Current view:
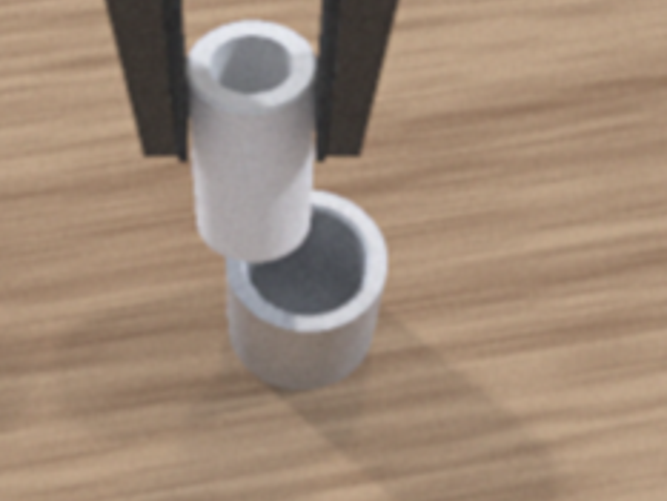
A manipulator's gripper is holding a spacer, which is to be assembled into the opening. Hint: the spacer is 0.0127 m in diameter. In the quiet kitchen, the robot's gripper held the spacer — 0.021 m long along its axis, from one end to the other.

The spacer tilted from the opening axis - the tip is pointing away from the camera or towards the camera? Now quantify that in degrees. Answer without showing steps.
8.4° towards
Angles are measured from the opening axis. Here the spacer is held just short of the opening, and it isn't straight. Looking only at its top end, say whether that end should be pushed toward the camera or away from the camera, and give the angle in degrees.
Toward the camera, 8.4°
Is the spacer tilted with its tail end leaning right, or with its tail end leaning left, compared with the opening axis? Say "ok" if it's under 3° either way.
ok
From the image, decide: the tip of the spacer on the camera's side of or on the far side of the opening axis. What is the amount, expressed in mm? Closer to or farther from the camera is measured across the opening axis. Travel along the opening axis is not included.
0.5 mm to the far side
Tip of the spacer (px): (253, 218)
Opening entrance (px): (306, 259)
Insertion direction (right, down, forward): [0.00, 0.33, 0.94]
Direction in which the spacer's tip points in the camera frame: [0.01, 0.46, 0.89]
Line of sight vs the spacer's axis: 42.2°
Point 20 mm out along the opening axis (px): (315, 153)
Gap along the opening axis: 7.3 mm
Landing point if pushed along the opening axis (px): (253, 253)
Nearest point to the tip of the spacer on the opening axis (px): (309, 224)
